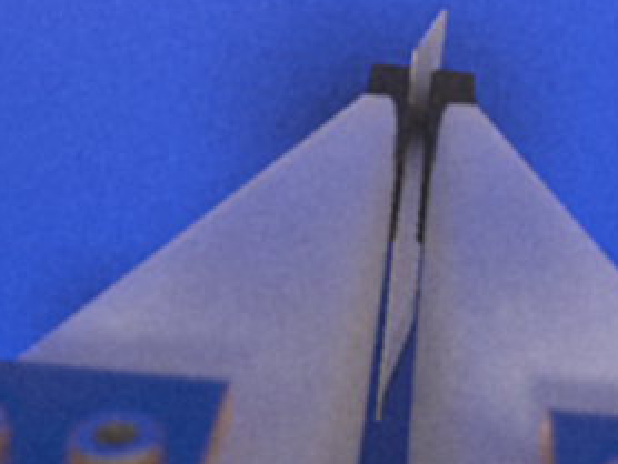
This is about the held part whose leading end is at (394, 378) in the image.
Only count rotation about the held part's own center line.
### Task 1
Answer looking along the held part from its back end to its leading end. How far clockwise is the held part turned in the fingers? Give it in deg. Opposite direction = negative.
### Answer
+9.0
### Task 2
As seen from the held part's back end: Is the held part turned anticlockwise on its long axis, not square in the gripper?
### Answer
no
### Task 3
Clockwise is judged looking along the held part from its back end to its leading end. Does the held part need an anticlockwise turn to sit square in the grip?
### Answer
yes
